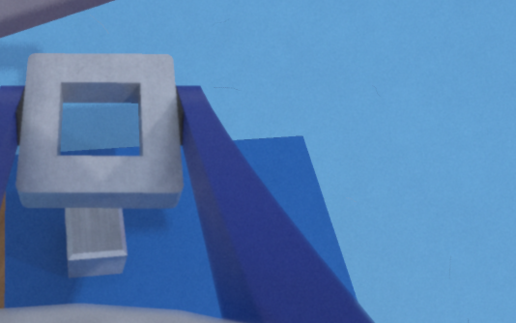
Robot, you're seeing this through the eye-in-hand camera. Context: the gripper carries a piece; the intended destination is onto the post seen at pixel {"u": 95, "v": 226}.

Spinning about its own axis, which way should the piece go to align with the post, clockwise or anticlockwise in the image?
It should go anticlockwise.
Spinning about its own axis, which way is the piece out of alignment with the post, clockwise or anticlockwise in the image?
It's out clockwise.
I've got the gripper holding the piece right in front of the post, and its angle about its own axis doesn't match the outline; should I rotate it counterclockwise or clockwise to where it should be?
Rotate it 6° counterclockwise.
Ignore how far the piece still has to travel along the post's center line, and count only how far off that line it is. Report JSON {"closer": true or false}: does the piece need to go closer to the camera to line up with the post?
{"closer": true}
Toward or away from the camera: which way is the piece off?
Away from the camera
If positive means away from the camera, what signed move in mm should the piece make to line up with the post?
-18 mm
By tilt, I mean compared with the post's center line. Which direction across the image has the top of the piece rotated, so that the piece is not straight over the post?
Left
